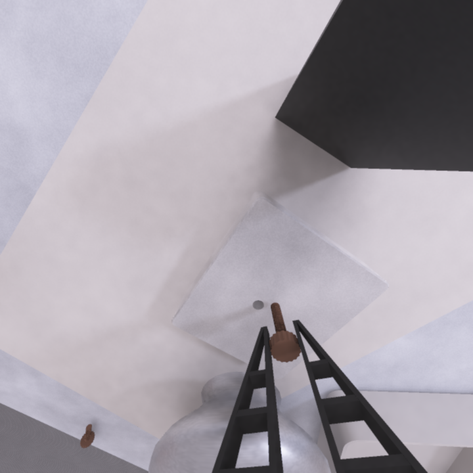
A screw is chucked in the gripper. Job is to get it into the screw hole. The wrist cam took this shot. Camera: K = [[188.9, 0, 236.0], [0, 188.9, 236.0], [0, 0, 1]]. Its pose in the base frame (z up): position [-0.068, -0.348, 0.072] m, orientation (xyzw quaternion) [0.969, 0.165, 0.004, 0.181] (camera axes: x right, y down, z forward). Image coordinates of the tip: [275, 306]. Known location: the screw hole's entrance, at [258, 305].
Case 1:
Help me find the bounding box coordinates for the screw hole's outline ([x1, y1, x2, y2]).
[252, 300, 264, 309]
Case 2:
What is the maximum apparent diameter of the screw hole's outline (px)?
12
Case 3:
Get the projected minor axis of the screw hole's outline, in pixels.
9
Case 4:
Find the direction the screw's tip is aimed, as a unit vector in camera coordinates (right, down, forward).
[0.04, -0.32, 0.95]
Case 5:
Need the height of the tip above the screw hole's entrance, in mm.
4.2
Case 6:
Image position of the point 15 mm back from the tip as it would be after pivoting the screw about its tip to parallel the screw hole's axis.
[279, 328]
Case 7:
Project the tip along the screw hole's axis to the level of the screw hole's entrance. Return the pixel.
[274, 300]
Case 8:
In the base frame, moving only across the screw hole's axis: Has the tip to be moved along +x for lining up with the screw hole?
No
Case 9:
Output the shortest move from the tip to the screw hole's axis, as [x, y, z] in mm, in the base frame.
[-7.0, -5.9, 0.0]
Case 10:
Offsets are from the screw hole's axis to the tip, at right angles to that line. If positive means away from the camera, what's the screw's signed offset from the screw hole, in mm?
-1.9 mm
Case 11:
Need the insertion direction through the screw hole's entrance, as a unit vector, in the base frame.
[0.00, 0.00, -1.00]
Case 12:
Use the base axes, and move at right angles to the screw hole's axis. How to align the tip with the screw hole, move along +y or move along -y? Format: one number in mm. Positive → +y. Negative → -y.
-5.9
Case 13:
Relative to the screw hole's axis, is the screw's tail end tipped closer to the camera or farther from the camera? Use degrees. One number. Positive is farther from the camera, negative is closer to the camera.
-2
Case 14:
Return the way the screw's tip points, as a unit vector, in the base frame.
[0.00, -0.04, -1.00]
